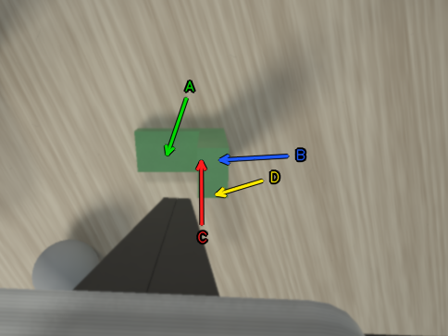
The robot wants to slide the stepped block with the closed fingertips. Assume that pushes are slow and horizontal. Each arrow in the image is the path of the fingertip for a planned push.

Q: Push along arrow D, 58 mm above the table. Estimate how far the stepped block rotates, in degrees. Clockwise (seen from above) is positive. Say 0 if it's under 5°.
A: 14
